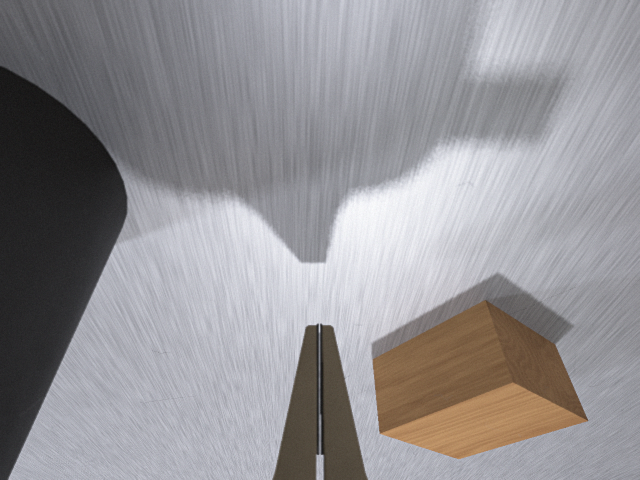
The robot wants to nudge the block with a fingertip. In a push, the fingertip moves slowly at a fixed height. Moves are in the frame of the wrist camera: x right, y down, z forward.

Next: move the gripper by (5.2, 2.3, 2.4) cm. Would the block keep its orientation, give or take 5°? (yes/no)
no
